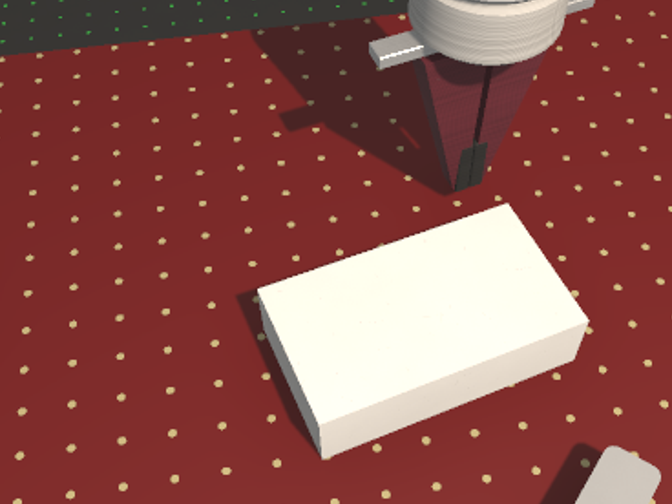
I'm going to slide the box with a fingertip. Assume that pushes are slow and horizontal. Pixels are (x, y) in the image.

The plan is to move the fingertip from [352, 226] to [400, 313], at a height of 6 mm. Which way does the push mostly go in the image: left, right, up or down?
down

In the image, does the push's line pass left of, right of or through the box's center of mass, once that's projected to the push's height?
Through it

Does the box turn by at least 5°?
No
